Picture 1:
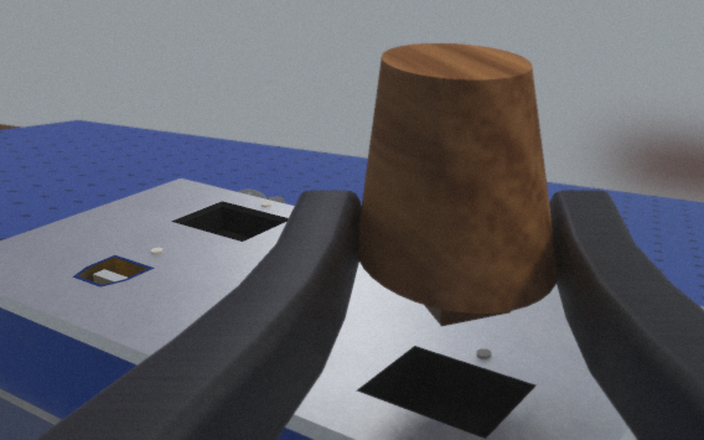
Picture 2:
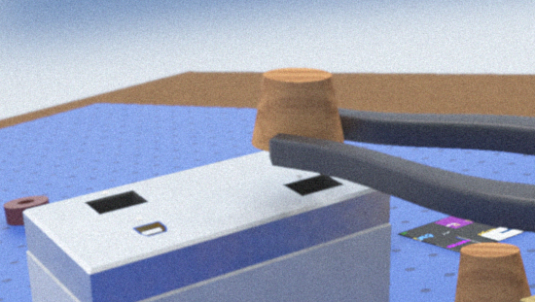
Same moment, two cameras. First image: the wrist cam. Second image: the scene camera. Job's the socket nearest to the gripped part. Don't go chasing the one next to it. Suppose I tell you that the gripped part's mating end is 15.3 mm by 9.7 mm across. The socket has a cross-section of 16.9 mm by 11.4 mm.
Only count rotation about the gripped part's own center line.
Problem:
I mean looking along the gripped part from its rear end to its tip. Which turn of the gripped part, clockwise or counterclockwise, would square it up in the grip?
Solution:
clockwise
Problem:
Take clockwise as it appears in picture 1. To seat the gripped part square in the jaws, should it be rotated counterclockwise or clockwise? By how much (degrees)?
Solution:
clockwise, 23°
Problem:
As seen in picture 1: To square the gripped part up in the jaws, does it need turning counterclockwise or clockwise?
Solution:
clockwise
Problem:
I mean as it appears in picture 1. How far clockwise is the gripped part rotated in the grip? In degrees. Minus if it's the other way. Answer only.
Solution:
-23
